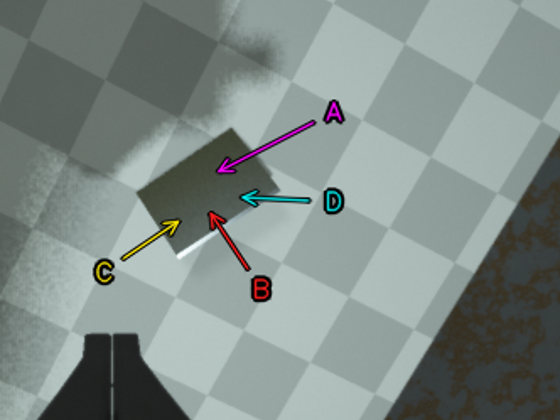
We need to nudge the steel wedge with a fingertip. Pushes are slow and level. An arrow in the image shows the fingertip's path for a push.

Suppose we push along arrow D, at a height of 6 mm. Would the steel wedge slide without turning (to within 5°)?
No
